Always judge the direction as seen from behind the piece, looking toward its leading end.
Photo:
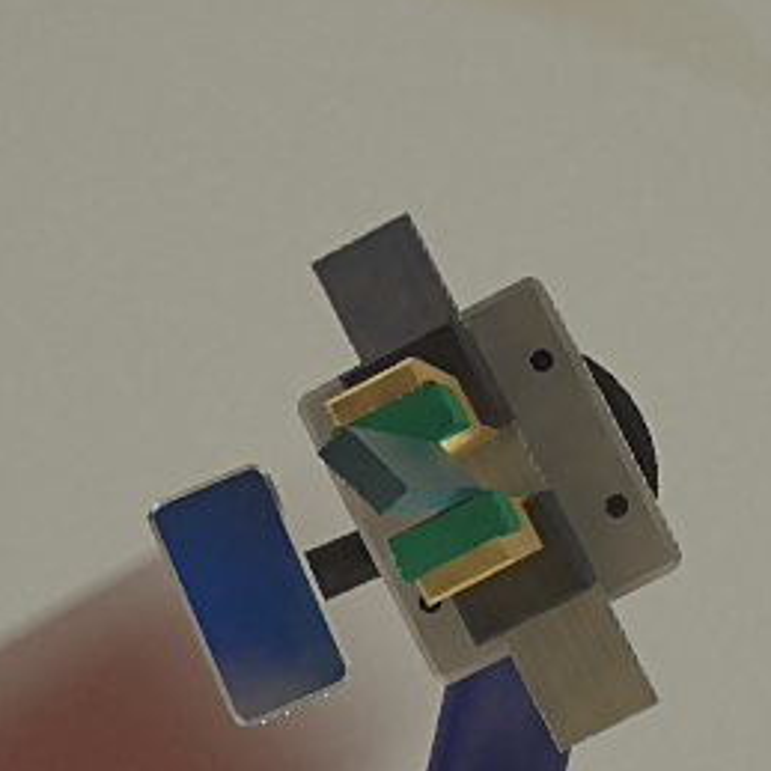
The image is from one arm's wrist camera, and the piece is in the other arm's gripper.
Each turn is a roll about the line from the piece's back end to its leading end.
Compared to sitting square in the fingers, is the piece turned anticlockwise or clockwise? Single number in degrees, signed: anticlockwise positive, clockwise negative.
-18
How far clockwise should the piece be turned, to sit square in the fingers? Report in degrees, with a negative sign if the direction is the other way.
-18
